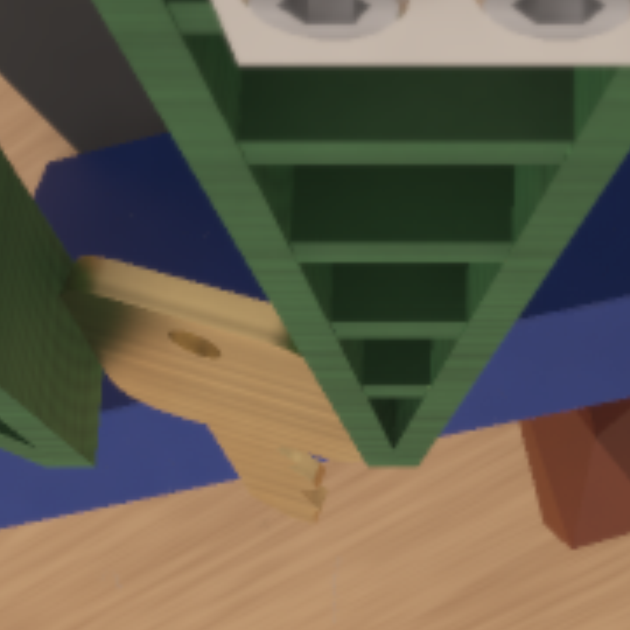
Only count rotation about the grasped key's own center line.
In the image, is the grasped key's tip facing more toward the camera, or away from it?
Away

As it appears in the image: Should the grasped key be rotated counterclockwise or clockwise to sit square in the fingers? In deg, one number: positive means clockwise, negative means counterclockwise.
-18

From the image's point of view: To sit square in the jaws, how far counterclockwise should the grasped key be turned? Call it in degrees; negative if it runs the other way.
18

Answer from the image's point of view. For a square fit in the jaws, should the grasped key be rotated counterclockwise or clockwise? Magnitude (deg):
Counterclockwise, 18°

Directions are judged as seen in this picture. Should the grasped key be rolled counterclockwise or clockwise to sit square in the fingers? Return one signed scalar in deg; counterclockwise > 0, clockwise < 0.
18
